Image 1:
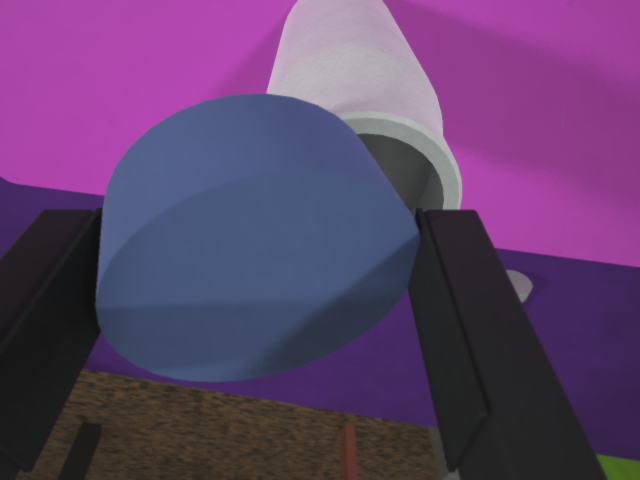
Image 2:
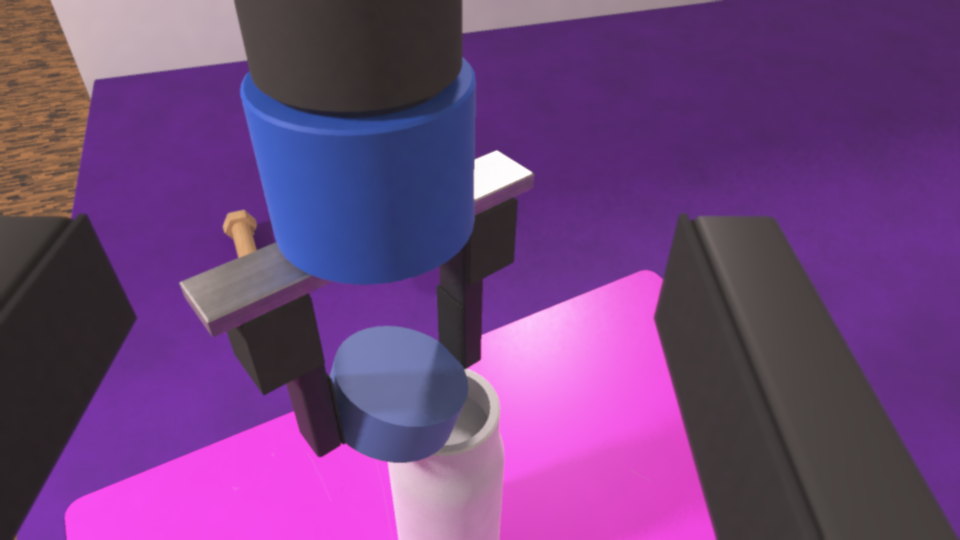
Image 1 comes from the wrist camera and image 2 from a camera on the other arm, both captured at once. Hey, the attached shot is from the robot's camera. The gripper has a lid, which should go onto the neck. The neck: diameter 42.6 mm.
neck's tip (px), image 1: [358, 211]
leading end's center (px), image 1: [251, 218]
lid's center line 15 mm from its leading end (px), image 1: [269, 281]
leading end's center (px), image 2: [390, 408]
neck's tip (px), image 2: [444, 406]
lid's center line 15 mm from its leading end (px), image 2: [400, 380]
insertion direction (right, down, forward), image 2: [-0.01, 0.76, 0.65]
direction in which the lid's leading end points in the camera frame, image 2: [-0.31, 0.79, 0.53]
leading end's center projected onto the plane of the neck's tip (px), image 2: [392, 424]
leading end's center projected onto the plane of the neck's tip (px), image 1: [257, 189]
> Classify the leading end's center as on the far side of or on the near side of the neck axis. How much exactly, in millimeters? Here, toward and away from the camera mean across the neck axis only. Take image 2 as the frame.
near side, 6.0 mm
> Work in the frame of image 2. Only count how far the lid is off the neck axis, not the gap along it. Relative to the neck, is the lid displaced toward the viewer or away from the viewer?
Toward the viewer
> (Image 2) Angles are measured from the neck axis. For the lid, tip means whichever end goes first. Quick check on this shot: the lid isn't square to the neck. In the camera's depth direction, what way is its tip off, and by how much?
Toward the camera, 4°
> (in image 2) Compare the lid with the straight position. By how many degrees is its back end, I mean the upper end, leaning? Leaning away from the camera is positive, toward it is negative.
+4°
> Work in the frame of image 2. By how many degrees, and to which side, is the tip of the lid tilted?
18° to the left
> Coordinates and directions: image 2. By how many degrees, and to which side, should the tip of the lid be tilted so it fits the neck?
18° to the right
